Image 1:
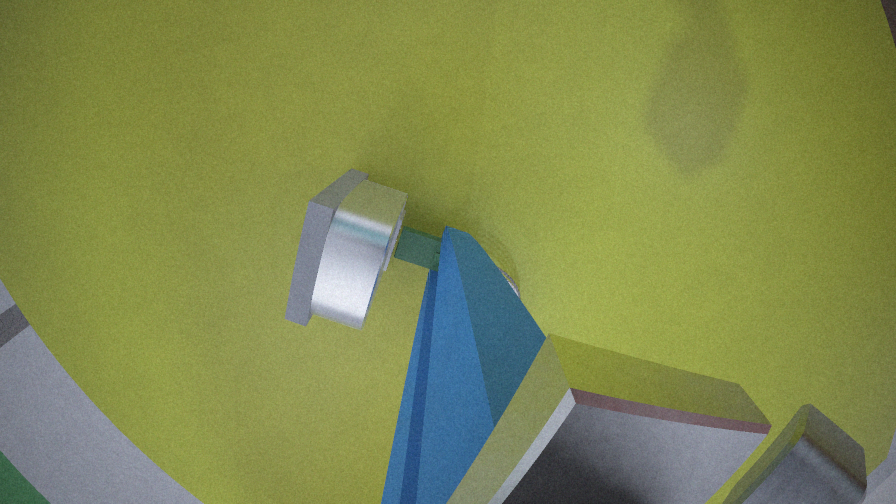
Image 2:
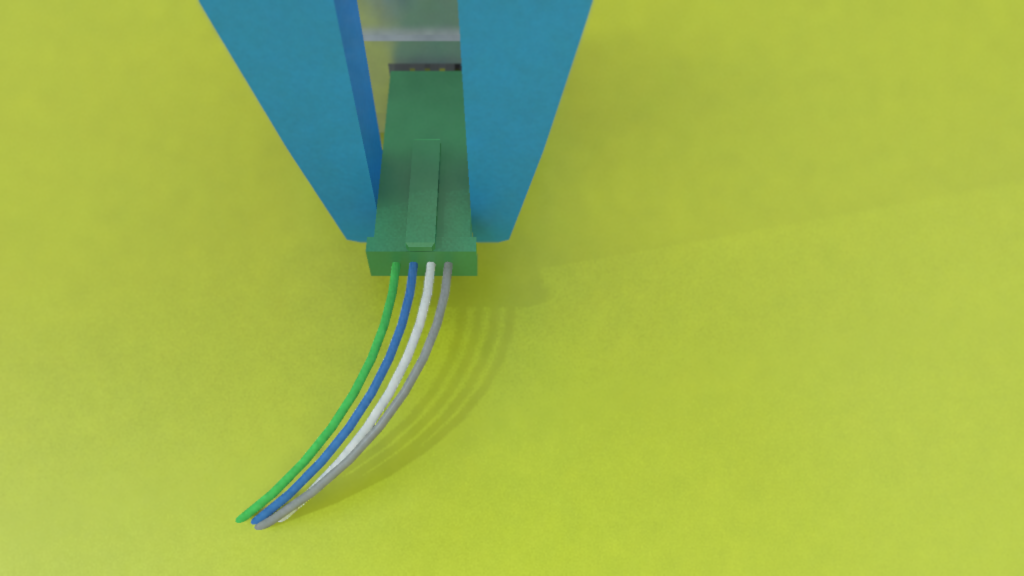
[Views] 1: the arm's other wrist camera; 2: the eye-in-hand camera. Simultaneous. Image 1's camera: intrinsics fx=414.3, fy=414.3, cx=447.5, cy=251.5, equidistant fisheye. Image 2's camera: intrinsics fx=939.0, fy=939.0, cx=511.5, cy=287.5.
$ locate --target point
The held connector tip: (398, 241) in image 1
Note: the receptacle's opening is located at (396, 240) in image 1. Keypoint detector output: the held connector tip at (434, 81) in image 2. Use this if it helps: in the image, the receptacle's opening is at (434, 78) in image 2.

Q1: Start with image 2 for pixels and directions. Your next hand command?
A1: It's lined up and straight, so slide it straight in.
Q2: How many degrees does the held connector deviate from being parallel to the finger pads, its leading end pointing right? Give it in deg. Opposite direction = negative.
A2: 0.0
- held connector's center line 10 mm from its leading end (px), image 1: (425, 250)
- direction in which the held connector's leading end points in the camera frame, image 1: [-0.94, -0.31, -0.11]
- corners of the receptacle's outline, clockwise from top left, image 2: (387, 63), (478, 63), (479, 92), (392, 92)
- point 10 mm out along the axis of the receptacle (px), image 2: (430, 134)
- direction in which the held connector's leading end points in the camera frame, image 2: [0.00, -0.84, 0.55]
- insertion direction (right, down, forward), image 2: [0.00, -0.84, 0.55]
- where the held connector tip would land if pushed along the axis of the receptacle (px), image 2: (434, 76)
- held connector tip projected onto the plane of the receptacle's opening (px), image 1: (396, 240)
